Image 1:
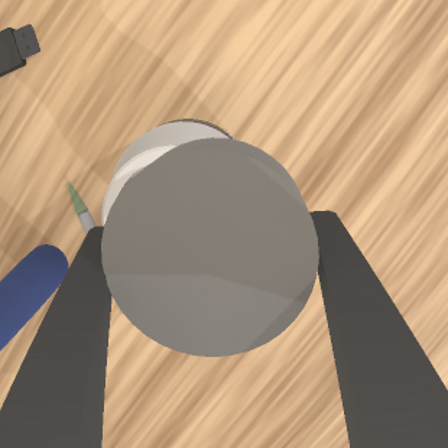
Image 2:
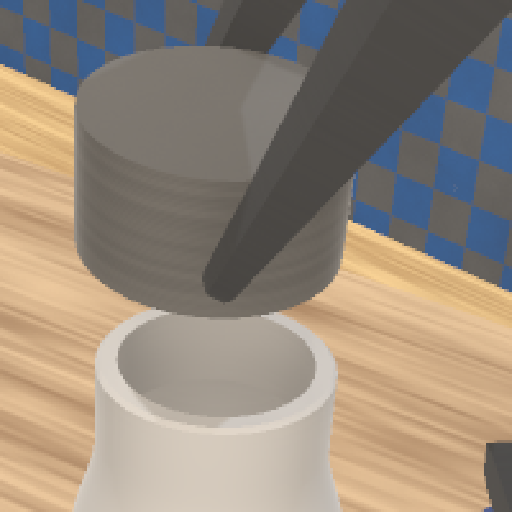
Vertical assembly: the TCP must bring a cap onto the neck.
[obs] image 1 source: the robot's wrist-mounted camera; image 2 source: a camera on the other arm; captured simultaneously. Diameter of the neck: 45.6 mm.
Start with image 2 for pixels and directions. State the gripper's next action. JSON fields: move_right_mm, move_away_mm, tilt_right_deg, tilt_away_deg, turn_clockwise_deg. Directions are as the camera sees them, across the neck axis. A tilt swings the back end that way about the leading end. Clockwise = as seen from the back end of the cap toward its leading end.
{"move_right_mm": 2.5, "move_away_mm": -13.1, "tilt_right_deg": -1, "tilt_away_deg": 3, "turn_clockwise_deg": 0}
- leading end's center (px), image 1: (216, 228)
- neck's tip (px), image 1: (173, 219)
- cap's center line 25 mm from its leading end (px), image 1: (209, 256)
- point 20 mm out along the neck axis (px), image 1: (167, 236)
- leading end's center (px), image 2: (209, 242)
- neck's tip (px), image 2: (216, 360)
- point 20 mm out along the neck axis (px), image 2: (221, 265)
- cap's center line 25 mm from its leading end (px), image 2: (218, 119)
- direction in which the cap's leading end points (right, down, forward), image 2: [-0.09, 0.74, 0.67]
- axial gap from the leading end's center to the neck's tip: 17 mm
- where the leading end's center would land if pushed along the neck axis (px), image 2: (205, 323)
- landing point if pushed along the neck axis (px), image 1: (216, 215)

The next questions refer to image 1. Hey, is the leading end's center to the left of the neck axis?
no

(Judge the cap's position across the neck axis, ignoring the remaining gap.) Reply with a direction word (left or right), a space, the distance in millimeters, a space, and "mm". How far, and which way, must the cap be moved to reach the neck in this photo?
left 13 mm
